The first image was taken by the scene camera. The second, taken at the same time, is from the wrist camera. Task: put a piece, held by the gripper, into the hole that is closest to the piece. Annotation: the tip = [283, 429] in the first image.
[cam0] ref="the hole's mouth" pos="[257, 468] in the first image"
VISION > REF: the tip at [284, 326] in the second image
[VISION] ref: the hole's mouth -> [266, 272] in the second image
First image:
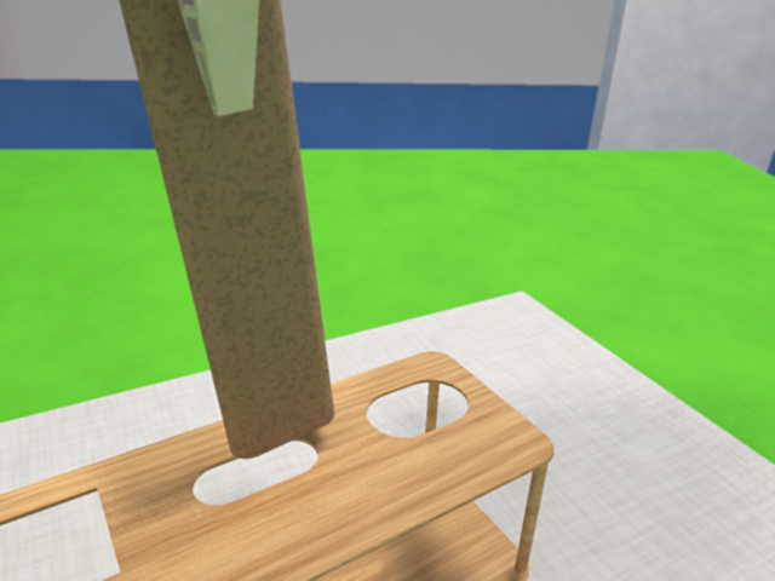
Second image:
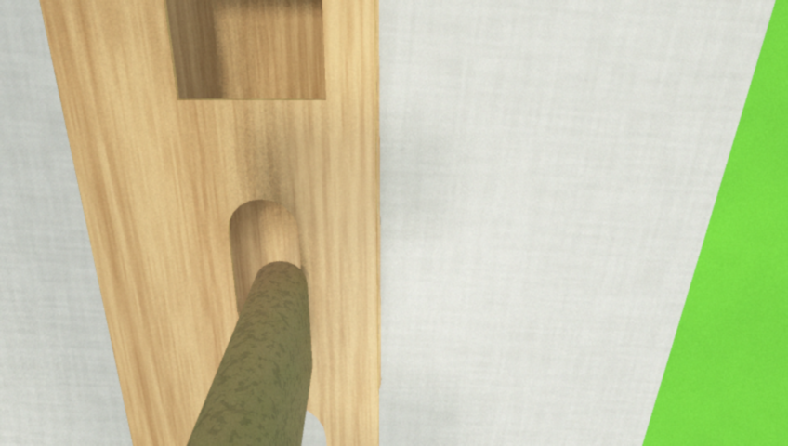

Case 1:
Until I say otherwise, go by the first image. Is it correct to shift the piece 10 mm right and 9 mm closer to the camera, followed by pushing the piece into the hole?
No. That move goes the wrong way. Swing the piece's rear end 5° right, pivoting on its tip. Shift the piece 10 mm left and 9 mm closer to the camera. Then guide it straight in.
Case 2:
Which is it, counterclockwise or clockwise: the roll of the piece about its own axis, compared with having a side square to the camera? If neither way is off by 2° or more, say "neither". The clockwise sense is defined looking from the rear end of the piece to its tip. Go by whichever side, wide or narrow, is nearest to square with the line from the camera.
Counterclockwise
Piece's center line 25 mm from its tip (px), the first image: [272, 370]
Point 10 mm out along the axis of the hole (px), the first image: [255, 446]
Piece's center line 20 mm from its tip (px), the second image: [274, 366]
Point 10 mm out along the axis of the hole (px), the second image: [259, 290]
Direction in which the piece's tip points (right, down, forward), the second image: [-0.05, -0.32, 0.95]
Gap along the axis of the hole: 8 mm
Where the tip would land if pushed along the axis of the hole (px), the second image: [288, 310]
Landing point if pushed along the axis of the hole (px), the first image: [284, 446]
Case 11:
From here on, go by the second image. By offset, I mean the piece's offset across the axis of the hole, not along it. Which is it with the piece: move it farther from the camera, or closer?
Move it closer to the camera, 10 mm.
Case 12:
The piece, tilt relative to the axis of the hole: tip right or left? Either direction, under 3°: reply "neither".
neither
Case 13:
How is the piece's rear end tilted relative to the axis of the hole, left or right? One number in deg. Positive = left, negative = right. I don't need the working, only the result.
0
